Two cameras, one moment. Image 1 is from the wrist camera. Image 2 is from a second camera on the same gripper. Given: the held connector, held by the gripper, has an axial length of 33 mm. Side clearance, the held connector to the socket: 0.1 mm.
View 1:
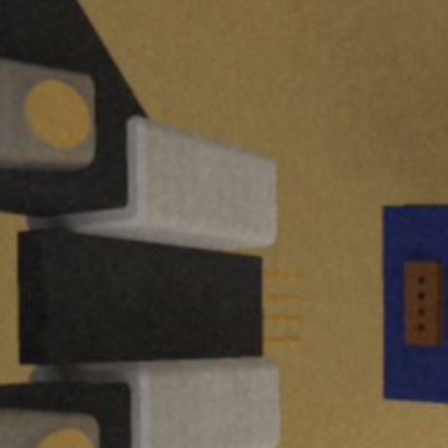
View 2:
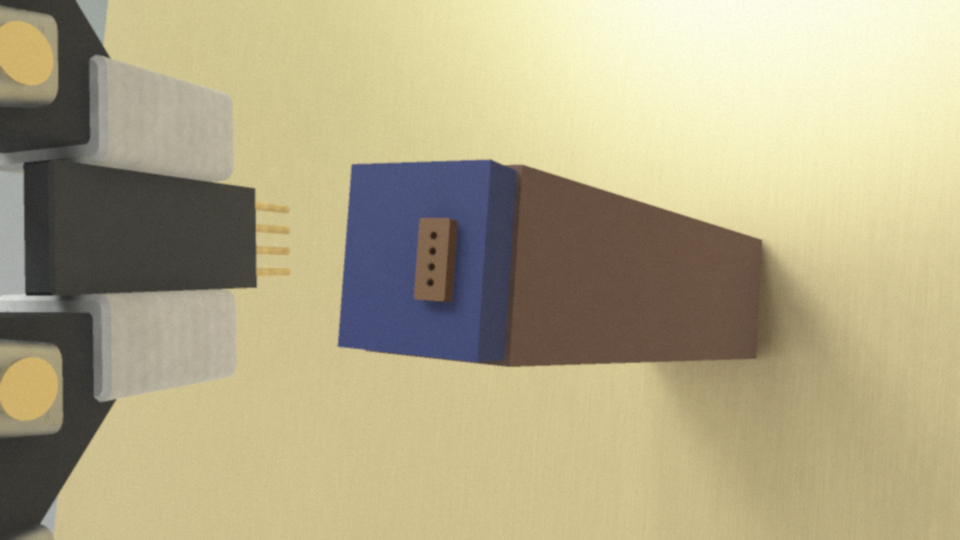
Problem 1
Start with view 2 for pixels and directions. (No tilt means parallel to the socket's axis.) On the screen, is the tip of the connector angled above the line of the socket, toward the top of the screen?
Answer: Yes

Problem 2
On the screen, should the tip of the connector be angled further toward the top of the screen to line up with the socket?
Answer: No

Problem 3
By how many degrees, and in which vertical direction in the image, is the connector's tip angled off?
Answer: 4° up

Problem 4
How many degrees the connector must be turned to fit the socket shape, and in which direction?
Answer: 3° clockwise

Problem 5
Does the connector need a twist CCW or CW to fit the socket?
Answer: It needs a 3° twist CW.

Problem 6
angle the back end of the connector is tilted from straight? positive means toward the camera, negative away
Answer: +5°

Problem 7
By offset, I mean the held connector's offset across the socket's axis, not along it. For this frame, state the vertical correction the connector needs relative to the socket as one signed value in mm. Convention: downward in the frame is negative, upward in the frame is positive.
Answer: +0.6 mm

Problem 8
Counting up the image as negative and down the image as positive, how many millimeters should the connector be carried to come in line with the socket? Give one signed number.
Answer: -0.6 mm

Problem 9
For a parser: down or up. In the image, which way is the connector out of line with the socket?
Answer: down
